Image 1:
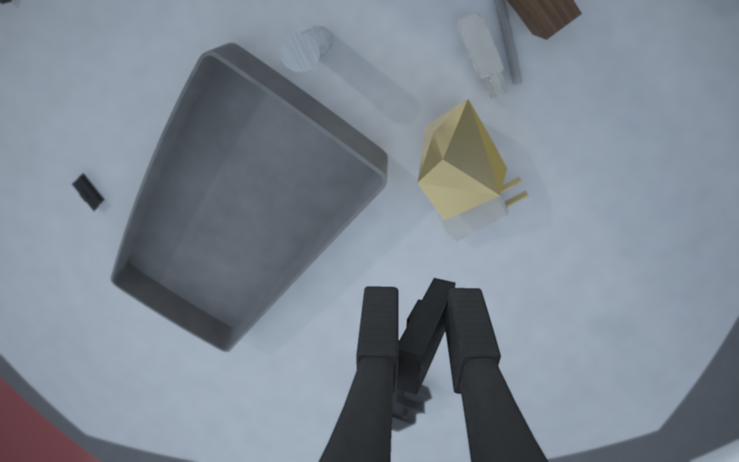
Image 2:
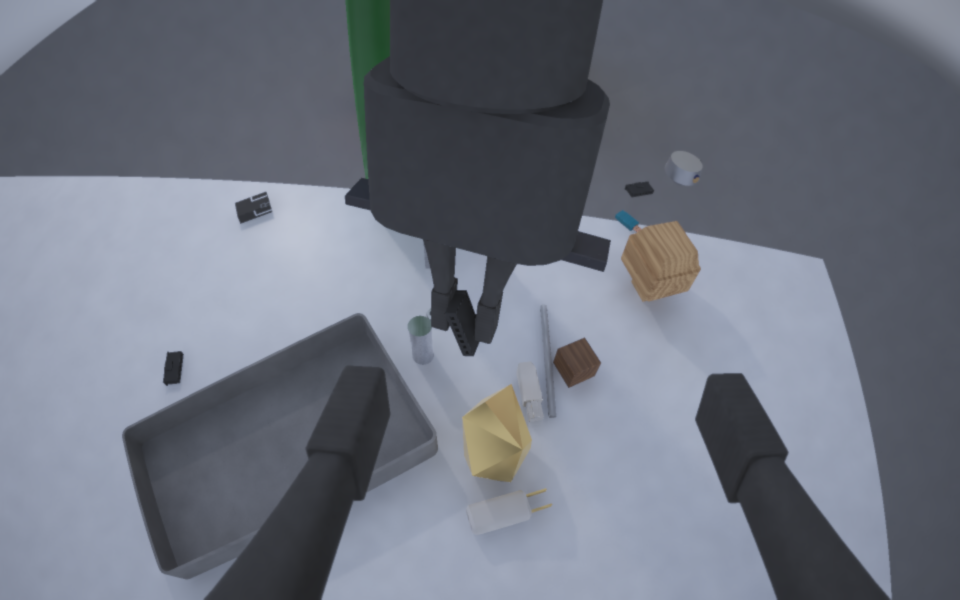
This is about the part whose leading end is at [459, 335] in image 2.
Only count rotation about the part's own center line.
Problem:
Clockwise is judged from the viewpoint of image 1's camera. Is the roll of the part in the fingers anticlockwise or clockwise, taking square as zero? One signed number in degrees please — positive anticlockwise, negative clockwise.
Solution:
-21
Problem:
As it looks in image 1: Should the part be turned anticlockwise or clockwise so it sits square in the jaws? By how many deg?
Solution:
21° anticlockwise
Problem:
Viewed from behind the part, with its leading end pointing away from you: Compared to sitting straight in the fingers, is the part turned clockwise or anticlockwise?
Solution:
clockwise
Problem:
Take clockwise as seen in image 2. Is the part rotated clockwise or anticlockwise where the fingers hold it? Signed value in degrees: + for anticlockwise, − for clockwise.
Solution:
21
